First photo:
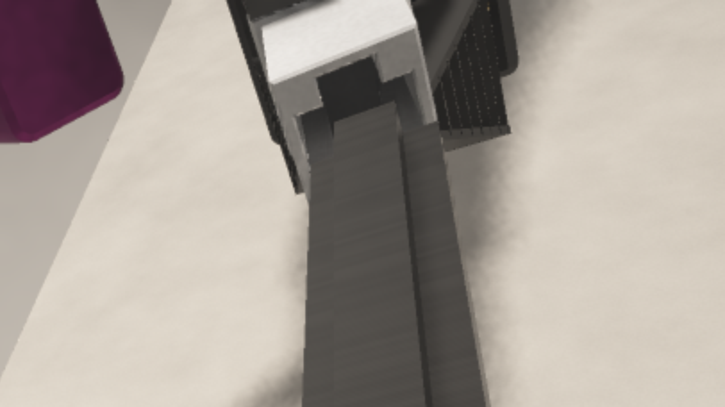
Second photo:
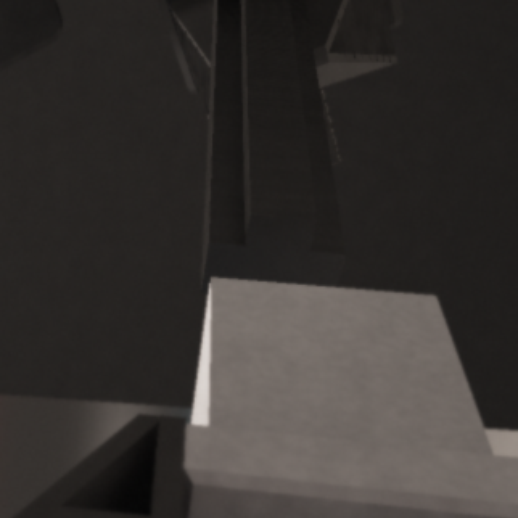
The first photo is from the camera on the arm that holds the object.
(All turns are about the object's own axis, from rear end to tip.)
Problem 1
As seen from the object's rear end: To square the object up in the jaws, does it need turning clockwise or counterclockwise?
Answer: Clockwise

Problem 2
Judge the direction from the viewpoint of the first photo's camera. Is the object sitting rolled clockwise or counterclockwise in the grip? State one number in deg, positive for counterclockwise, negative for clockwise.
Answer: 24.4
